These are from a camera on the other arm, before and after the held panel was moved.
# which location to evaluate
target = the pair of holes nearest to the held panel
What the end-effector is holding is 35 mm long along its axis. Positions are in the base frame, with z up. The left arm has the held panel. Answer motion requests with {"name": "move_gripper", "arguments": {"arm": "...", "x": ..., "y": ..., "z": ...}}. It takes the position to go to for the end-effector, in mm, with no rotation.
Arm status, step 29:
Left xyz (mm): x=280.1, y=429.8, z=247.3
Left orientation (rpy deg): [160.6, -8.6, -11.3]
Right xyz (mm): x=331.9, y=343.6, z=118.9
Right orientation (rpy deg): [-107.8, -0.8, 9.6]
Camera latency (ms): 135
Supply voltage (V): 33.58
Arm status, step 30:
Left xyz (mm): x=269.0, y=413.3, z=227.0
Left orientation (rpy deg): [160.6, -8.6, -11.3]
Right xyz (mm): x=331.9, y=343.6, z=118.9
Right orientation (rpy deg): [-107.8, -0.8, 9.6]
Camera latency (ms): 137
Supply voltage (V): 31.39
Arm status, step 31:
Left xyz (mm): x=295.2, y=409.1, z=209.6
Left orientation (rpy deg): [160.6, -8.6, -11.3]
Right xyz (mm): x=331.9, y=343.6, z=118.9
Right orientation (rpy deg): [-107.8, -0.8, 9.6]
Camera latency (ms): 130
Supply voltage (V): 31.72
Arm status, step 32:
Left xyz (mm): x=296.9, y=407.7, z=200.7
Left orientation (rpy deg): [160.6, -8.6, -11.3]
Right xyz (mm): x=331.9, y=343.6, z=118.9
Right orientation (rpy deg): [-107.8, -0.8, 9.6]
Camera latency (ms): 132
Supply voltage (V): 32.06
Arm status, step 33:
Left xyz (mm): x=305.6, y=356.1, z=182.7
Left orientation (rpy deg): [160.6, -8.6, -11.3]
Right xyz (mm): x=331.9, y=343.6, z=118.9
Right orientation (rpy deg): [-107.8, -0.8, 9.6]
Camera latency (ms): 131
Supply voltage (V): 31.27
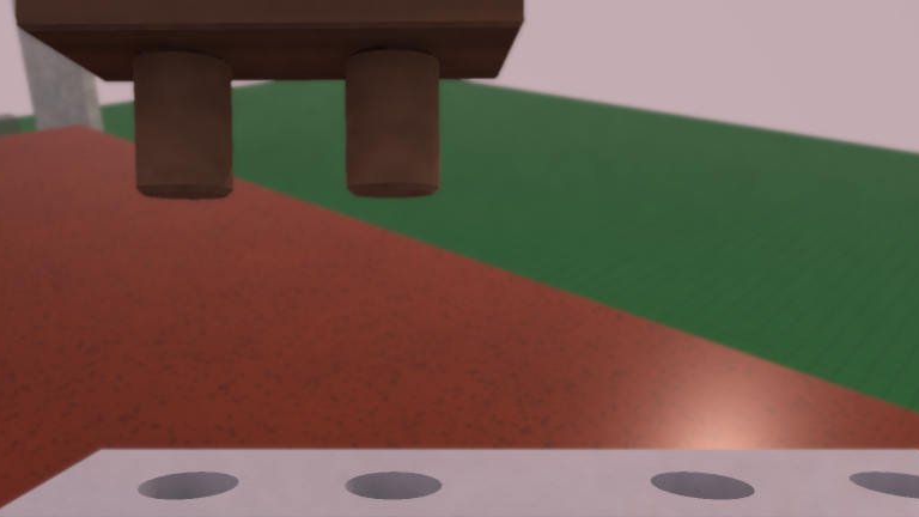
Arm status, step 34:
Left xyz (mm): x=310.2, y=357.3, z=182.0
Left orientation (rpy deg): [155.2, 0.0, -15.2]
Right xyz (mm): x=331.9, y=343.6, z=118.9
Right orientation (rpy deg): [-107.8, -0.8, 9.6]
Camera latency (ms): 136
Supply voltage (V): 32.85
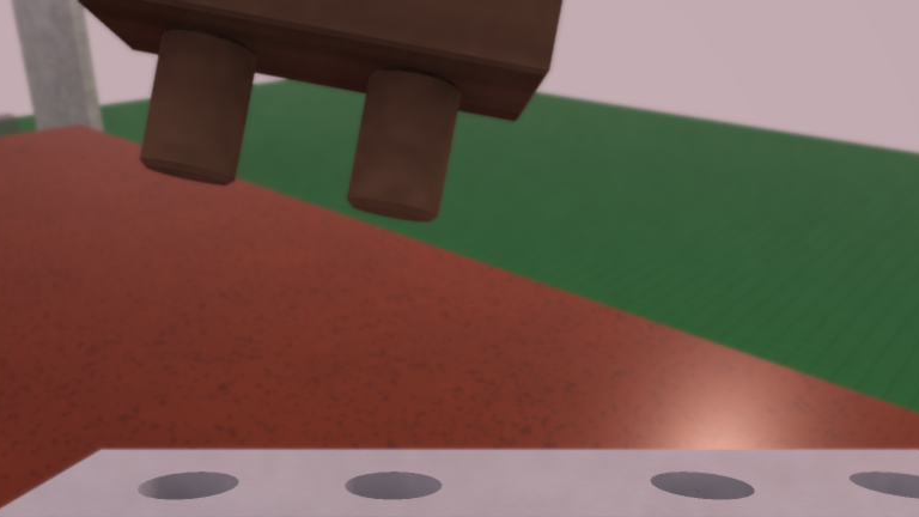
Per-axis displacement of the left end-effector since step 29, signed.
x=30.1, y=-72.5, z=-65.3
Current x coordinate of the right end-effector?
331.9 mm
